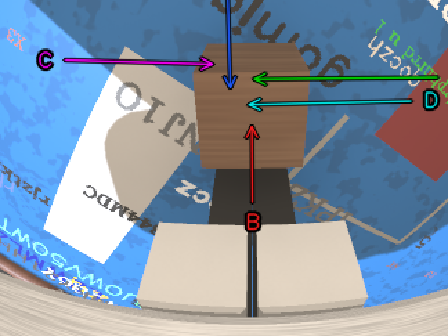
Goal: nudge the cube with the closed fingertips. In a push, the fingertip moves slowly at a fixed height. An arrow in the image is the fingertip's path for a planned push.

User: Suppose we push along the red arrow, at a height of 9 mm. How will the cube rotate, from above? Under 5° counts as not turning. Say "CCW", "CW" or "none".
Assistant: none
